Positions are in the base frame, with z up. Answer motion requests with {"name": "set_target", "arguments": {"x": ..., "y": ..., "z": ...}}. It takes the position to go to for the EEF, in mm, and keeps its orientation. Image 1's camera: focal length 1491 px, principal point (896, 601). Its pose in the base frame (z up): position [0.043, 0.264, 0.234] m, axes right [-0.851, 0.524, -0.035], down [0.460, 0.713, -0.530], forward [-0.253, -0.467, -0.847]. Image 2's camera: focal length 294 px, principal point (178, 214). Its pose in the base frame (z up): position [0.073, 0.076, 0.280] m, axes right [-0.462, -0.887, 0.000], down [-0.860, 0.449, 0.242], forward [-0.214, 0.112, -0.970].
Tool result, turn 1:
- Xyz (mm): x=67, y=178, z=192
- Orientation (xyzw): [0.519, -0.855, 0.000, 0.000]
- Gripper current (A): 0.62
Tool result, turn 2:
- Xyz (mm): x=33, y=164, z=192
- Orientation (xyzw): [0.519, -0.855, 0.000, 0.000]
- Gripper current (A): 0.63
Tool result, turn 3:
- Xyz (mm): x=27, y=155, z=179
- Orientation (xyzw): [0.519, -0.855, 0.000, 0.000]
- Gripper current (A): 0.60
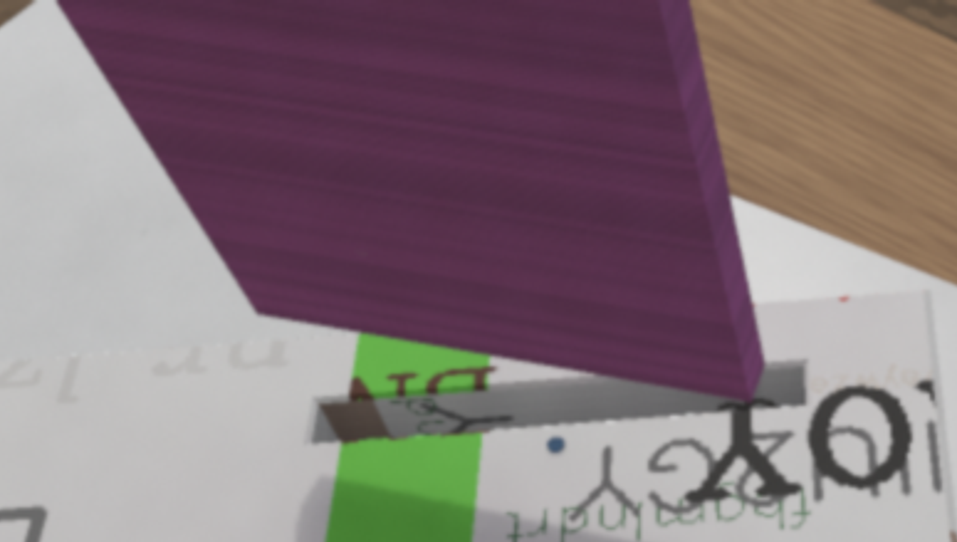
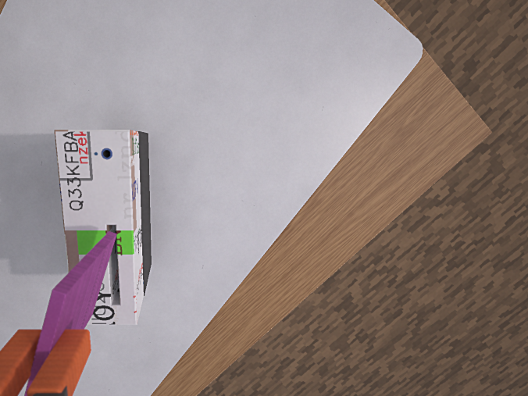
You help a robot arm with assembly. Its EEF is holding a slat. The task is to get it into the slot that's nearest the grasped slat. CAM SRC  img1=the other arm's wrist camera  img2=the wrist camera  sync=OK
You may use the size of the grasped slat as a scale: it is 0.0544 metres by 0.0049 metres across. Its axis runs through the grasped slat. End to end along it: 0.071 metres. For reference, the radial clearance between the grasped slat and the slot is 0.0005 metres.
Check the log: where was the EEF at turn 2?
x=33, y=164, z=192
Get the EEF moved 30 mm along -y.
{"name": "set_target", "arguments": {"x": 27, "y": 125, "z": 179}}
